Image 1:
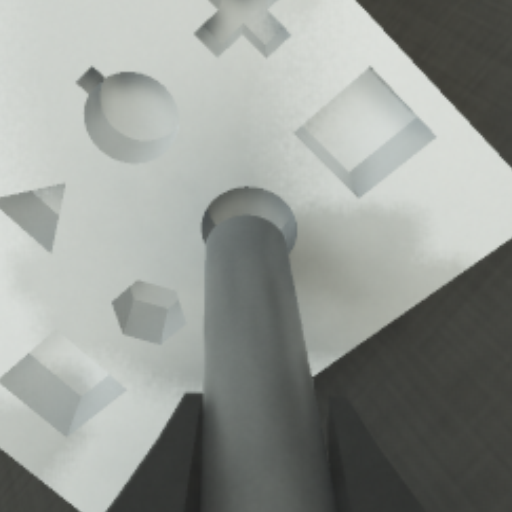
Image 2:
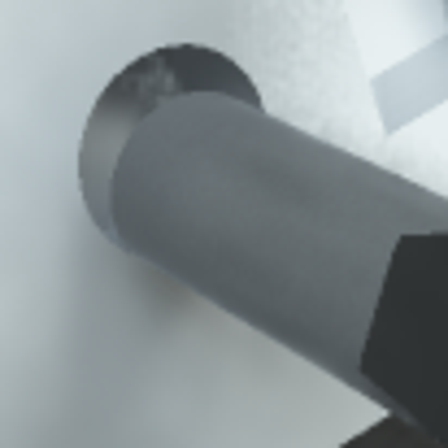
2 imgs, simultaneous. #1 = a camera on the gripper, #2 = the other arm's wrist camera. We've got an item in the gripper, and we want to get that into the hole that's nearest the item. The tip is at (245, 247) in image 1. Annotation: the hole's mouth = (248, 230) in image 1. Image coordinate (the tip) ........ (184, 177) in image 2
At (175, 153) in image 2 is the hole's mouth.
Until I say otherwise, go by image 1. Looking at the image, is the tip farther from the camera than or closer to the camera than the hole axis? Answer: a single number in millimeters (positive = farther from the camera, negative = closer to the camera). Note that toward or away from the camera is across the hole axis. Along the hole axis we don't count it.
2.0

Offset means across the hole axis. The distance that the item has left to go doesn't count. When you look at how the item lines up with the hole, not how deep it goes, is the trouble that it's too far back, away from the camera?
Yes

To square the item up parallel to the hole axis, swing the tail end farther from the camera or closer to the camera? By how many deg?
5° closer

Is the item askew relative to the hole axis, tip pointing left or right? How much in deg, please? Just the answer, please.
4° left

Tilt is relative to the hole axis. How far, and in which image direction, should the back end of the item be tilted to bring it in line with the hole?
4° to the left
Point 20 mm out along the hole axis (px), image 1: (247, 280)
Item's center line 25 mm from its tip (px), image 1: (252, 328)
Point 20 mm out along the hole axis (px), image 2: (284, 192)
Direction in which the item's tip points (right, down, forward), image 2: [-0.43, -0.34, 0.84]
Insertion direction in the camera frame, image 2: [-0.40, -0.24, 0.88]
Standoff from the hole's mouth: 4.2 mm
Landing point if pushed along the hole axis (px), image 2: (163, 169)
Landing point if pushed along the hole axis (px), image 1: (245, 237)

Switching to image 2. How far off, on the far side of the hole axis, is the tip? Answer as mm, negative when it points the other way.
-0.7
